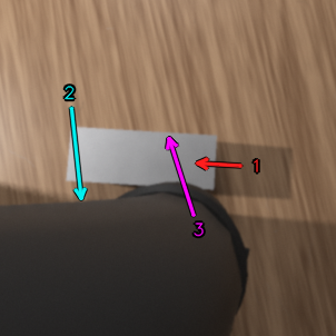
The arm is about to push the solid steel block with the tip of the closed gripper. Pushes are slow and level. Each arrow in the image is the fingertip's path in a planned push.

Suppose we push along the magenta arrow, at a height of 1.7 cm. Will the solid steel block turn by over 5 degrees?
Yes
